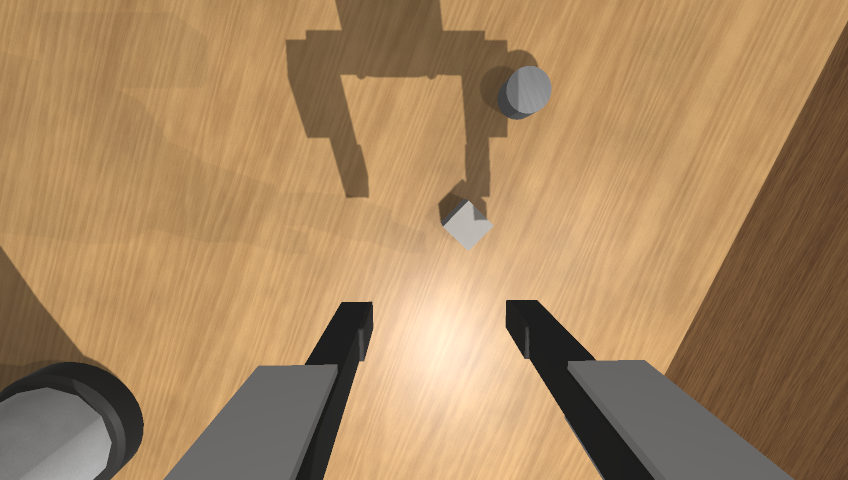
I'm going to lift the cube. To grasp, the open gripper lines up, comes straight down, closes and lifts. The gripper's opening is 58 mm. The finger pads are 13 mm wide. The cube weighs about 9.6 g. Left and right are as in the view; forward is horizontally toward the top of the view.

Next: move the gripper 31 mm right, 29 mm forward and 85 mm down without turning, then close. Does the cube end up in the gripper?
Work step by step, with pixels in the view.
Open fingertips: [434, 224] and [523, 223]
Their height above the table: 6 mm
Way in: clear.
The fingers overlap it by 16 mm from their tips.
Width at the pads: 30 mm
Once gripped, the pads press on it head-on.
Weight: about 9.6 g
Center of mass: [466, 223], 1 mm horizontally from the middle of where it's gripped
The pads can hold that.
Answer: Yes.

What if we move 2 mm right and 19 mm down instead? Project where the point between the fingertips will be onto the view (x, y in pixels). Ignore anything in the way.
[442, 299]

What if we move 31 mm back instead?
[439, 379]

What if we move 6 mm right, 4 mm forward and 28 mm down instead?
[447, 287]
